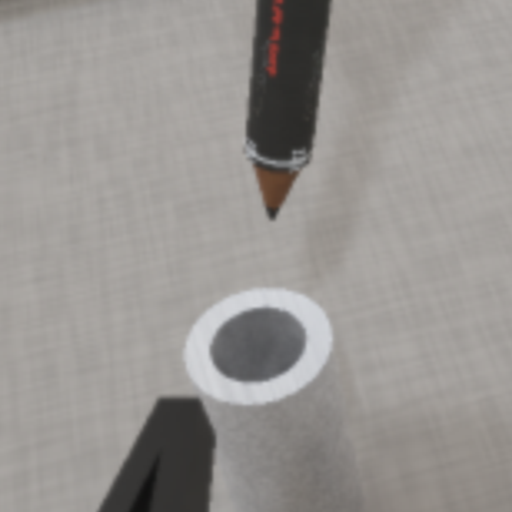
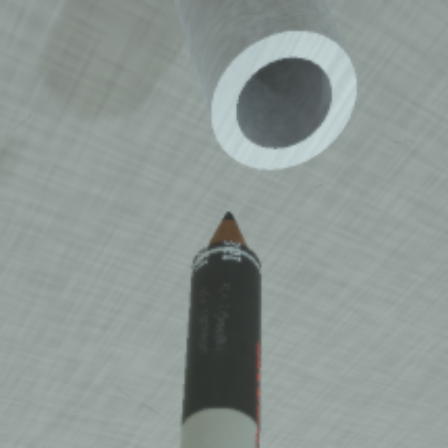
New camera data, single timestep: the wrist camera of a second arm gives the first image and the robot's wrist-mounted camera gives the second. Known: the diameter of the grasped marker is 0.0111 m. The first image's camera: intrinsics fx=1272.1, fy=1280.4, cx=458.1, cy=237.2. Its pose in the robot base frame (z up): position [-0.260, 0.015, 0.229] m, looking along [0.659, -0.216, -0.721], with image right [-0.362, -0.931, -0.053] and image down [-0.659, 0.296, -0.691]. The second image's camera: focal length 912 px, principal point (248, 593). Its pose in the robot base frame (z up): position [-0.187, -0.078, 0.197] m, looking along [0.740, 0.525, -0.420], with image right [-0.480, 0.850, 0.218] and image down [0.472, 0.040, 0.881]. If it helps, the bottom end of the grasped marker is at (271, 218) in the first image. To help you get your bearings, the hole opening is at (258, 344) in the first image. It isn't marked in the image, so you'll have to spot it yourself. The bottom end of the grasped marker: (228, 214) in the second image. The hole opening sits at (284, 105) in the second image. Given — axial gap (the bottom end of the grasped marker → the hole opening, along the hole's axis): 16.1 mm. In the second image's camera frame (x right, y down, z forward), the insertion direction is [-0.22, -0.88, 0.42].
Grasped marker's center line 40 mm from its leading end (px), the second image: (222, 391)
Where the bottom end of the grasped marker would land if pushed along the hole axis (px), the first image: (285, 281)

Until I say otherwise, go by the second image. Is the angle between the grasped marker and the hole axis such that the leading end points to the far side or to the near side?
Far side
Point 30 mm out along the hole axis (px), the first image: (226, 221)

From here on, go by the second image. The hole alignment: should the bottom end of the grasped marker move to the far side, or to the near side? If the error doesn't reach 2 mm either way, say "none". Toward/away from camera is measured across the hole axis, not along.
Near side

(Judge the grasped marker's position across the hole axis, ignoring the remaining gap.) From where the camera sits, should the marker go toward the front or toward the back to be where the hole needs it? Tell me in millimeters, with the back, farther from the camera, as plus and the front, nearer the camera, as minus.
-3 mm
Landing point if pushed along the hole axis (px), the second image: (209, 149)
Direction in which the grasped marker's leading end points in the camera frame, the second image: [0.01, -0.85, 0.52]
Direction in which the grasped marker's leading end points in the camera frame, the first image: [-0.17, 0.76, 0.63]
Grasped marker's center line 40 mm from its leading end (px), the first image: (292, 13)
